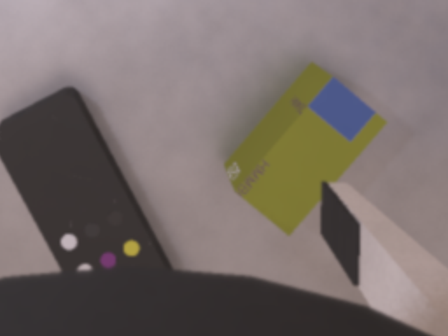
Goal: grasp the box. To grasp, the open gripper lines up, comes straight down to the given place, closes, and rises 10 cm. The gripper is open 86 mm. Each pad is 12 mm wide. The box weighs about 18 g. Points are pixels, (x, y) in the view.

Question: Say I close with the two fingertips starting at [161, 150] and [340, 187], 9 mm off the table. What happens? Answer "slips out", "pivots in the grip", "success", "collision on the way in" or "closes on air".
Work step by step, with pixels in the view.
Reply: Way in: clear.
The fingers overlap it by 26 mm from their tips.
Width at the pads: 40 mm
Once gripped, the pads press on it about 15° from head-on.
Weight: about 18 g
Center of mass: [300, 144], 21 mm horizontally from the middle of where it's gripped
The pads can hold that.
Answer: success
